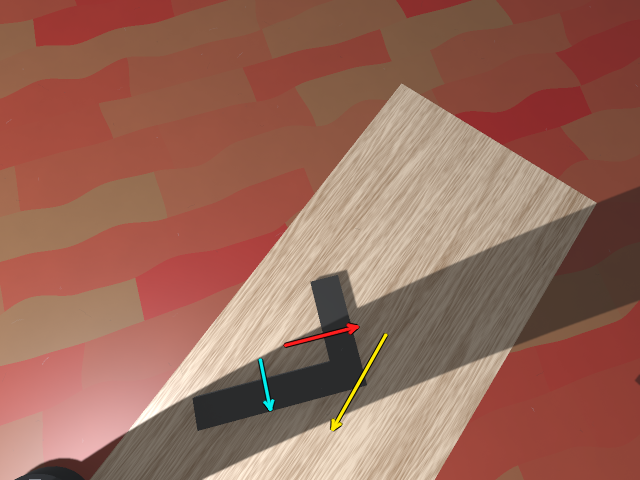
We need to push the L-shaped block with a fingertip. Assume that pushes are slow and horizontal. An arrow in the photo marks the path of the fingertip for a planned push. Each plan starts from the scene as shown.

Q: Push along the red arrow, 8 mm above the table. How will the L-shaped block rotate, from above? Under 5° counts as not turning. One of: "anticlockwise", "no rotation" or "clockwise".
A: clockwise

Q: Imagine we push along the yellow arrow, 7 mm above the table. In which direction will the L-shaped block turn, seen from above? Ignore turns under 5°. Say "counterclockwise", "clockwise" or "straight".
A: clockwise
